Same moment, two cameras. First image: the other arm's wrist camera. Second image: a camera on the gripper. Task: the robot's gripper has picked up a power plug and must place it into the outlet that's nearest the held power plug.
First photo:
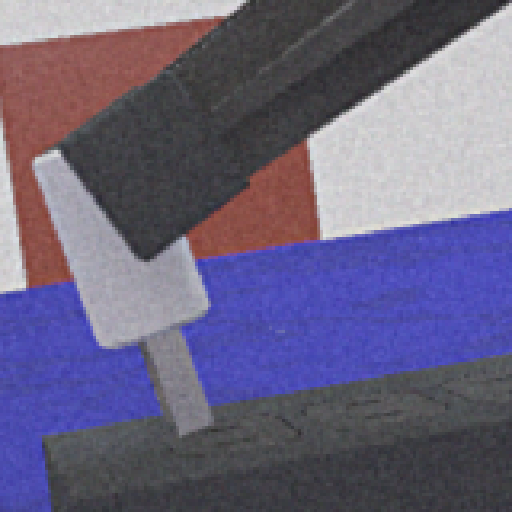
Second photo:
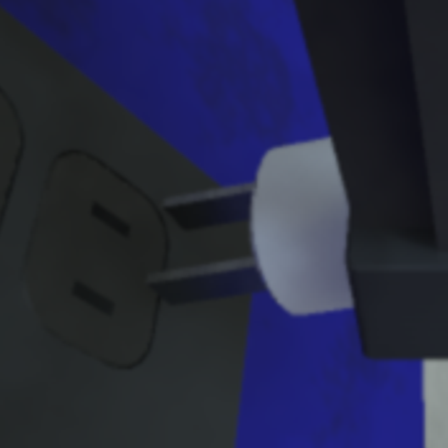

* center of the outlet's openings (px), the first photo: [229, 435]
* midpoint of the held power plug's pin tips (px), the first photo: [190, 425]
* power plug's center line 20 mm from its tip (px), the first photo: [151, 319]
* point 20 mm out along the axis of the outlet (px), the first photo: [213, 324]
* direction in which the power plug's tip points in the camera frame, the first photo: [0.34, 0.94, 0.05]
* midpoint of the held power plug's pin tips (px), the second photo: [164, 252]
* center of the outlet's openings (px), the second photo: [102, 258]
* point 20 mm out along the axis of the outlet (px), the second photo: [219, 215]
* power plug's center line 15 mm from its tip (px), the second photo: [261, 235]
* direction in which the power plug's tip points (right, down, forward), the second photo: [-0.96, 0.16, 0.23]
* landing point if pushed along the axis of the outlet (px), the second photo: [145, 259]
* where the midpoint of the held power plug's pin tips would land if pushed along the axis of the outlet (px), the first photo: [193, 446]
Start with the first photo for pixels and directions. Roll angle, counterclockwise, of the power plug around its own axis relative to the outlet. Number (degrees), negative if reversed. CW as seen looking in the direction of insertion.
0
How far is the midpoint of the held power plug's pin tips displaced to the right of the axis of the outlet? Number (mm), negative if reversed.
-6
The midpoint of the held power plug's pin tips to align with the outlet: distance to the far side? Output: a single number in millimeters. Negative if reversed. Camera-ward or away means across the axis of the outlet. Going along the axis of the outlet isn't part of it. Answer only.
5
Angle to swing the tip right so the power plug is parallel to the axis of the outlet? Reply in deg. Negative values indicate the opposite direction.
-12
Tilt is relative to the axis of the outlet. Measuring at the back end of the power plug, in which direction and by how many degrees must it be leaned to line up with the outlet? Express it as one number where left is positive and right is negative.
-12°
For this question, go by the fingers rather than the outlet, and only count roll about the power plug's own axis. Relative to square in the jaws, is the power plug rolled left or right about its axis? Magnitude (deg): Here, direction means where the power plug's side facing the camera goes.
0°
